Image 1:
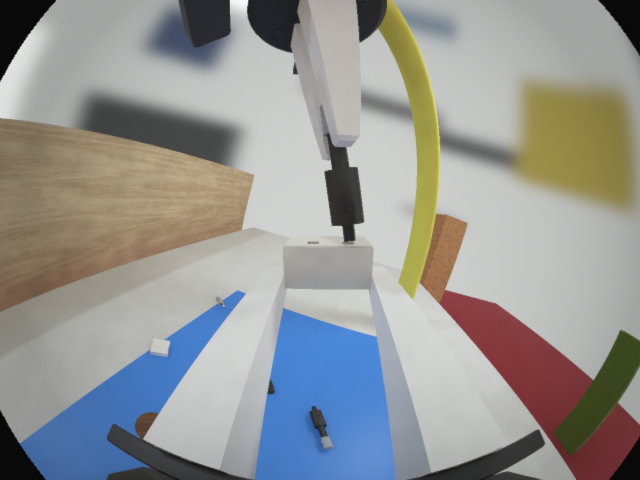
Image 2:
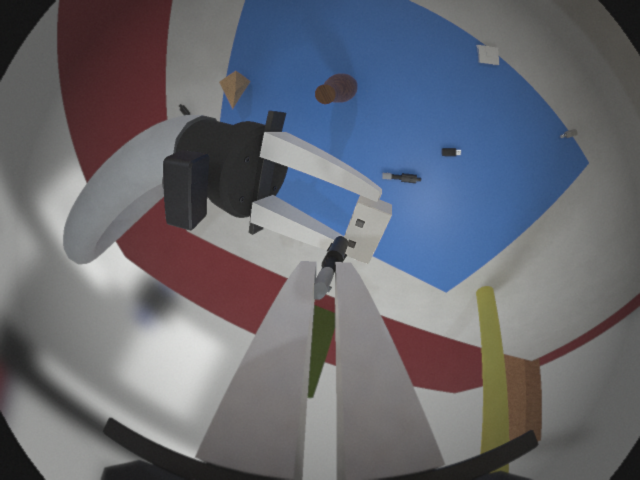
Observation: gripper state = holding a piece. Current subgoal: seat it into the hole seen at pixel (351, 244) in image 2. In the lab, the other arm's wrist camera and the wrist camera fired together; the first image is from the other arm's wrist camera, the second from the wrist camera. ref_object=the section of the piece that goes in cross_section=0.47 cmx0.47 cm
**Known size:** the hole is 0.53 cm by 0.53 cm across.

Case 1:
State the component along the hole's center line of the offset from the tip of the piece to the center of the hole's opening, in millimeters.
2.8 mm

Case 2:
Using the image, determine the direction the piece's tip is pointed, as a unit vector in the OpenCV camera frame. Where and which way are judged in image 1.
[0.14, 0.96, 0.23]

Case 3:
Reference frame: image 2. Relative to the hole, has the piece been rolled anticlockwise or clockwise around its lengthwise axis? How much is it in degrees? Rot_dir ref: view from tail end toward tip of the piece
Hard to tell from this view: somewhere between 28° clockwise and 5° anticlockwise. I'd look again from closer, or from another side.

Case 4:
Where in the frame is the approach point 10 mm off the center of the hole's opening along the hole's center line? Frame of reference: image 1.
(349, 221)

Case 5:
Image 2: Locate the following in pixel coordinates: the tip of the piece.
(340, 242)

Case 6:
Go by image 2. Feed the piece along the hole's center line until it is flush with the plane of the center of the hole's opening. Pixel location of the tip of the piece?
(341, 240)

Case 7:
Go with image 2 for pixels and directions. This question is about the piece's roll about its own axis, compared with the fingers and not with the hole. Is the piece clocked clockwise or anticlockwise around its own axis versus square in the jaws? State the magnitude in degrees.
Can't tell exactly from this view: somewhere between 44° clockwise and 12° clockwise. A closer look or another angle would help.

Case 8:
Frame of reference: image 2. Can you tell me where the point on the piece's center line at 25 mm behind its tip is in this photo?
(333, 258)

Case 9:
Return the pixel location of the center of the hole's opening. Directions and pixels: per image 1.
(348, 243)

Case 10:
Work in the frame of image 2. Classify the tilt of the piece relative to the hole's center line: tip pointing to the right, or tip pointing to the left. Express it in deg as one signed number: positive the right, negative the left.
0

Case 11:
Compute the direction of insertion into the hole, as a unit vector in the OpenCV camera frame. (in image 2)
[0.26, -0.48, 0.84]

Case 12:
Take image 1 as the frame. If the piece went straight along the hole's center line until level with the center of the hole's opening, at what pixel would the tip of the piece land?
(349, 246)

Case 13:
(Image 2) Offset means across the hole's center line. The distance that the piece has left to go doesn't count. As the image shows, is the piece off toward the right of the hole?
No

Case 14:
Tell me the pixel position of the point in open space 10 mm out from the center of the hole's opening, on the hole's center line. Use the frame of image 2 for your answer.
(348, 251)

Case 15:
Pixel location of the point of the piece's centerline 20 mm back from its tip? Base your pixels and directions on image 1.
(344, 193)

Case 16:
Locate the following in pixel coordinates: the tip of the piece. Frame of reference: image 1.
(350, 240)

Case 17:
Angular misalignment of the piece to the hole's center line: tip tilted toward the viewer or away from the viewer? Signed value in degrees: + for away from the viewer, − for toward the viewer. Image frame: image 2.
8

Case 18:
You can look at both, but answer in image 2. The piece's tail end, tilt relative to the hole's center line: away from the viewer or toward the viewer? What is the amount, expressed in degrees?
Toward, 8°

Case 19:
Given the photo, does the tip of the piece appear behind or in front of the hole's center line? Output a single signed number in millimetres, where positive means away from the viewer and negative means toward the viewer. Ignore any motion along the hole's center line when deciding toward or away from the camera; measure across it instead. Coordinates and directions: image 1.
-6.9

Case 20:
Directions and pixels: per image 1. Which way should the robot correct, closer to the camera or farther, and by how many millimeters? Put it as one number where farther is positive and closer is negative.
+6.9 mm
